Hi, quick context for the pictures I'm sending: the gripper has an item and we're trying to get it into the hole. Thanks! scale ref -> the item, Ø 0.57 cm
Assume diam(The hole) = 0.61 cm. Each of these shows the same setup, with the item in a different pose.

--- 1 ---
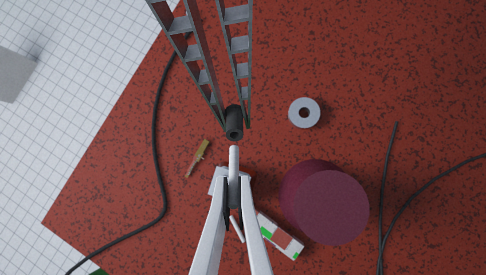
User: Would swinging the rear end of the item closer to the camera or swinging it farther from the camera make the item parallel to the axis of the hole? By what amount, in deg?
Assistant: 0.0°

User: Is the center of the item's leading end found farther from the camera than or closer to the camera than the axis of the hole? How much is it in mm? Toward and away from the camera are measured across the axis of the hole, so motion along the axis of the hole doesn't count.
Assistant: 0.0 mm
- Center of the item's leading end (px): (234, 147)
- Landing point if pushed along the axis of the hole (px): (234, 135)

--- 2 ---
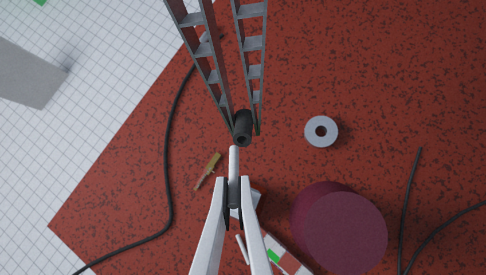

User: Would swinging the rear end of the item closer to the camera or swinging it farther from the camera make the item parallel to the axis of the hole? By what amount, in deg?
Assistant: 4.0° closer

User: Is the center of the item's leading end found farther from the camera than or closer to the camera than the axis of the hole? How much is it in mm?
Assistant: 6.2 mm farther
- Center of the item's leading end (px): (234, 147)
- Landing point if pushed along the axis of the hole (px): (234, 146)
